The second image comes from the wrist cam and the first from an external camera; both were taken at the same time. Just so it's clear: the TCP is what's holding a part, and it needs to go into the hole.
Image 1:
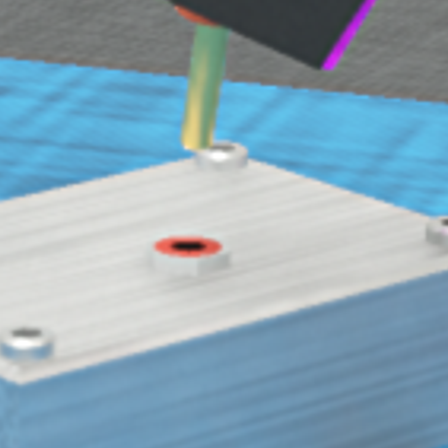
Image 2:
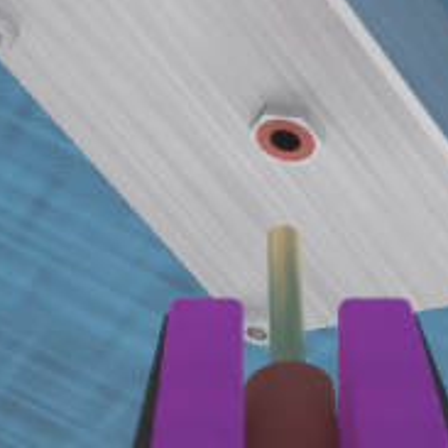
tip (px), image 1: (195, 146)
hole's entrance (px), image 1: (187, 246)
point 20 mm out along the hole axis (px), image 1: (192, 84)
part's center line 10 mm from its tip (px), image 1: (206, 70)
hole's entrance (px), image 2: (285, 140)
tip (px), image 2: (283, 232)
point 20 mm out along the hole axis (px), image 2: (255, 287)
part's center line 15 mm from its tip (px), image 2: (288, 360)
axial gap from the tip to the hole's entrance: 13 mm
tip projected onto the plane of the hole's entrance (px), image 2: (299, 141)
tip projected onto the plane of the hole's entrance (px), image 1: (192, 251)

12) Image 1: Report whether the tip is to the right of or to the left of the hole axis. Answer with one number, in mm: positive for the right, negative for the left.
1

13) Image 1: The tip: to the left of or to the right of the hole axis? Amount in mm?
1 mm right

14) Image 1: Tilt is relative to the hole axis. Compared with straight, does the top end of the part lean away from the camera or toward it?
toward

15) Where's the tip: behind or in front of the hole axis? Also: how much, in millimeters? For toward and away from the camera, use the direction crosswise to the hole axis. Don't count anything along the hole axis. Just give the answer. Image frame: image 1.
2 mm in front

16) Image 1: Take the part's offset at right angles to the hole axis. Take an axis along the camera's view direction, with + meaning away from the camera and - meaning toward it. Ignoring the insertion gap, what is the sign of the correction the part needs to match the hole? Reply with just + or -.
+

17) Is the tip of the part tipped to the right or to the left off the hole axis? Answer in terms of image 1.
left

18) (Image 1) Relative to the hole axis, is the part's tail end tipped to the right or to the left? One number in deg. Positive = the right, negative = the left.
6

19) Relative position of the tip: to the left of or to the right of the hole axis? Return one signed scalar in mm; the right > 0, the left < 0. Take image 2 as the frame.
2

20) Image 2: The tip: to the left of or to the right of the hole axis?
right

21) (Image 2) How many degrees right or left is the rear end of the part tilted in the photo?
12° right.

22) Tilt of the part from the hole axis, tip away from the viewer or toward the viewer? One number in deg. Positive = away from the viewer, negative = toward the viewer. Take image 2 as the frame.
6

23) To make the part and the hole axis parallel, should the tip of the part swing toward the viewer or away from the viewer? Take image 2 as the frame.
toward
